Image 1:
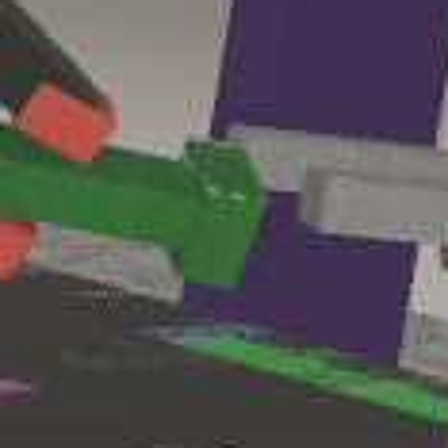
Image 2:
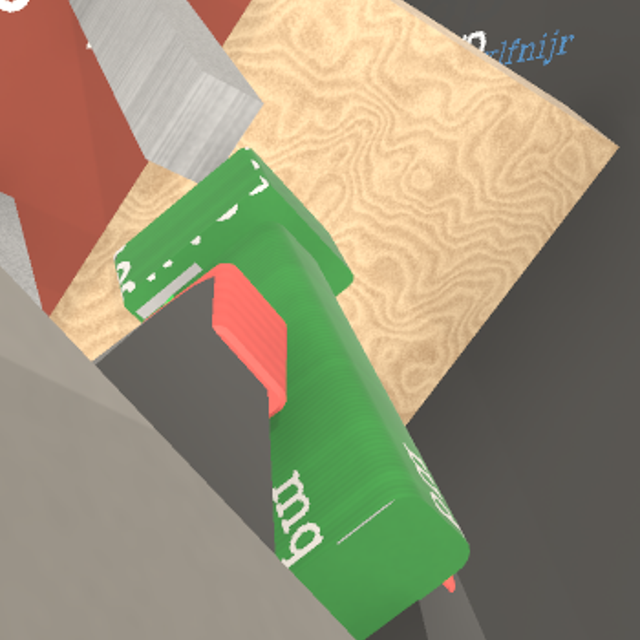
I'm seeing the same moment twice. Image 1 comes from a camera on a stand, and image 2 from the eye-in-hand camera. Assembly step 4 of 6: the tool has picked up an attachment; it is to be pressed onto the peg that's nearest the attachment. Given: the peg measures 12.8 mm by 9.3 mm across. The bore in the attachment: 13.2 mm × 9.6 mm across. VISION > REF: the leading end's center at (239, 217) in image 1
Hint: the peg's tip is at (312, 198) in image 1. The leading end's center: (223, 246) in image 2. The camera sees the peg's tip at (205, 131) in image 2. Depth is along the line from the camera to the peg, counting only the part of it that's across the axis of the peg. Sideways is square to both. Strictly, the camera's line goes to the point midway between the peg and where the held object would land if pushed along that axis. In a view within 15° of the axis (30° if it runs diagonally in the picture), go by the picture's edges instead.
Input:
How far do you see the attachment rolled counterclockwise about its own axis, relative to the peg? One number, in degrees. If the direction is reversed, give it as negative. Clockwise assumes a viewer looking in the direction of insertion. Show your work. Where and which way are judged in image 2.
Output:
Across its leading end, its midline runs from (157, 301) to (291, 191)
Matched to the peg, that would run from (177, 314) to (271, 176)
So it's rolled about 18° clockwise
Answer: -18
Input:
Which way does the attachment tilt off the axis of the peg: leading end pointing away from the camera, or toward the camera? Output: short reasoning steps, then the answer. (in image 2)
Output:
If it were straight, the attachment would be seen about 35° from end-on
It's seen about 31° from end-on
Its rear end leans 35 - 31 = 4° toward the camera, so its leading end points away from the camera
Answer: Away
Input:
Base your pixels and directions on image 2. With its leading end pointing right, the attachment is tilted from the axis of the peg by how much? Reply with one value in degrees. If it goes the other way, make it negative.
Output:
3
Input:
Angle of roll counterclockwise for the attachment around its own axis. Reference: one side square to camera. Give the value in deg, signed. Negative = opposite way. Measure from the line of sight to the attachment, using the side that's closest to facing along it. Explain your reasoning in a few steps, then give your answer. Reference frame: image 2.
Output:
Across its leading end, its midline runs from (157, 301) to (291, 191)
Square to the camera, that would run from (141, 279) to (305, 213)
So it's rolled about 20° counterclockwise
Answer: 20
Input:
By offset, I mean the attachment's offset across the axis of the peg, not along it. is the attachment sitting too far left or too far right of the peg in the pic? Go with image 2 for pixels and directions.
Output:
too far left
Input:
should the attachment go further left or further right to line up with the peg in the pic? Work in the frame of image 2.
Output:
further right
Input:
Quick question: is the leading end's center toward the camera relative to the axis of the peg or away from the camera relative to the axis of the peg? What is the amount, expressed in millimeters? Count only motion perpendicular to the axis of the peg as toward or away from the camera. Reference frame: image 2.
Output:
Away, 9.8 mm
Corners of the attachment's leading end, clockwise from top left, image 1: (245, 145), (267, 200), (233, 291), (212, 234)
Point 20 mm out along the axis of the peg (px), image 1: (198, 185)
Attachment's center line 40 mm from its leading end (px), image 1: (13, 170)
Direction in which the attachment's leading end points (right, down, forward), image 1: [0.88, 0.26, 0.40]
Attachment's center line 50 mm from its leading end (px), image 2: (340, 535)
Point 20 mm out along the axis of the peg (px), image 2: (253, 209)
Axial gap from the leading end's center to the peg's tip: 9.2 mm
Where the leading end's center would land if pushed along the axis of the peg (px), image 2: (204, 209)
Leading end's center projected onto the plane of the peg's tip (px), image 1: (291, 223)
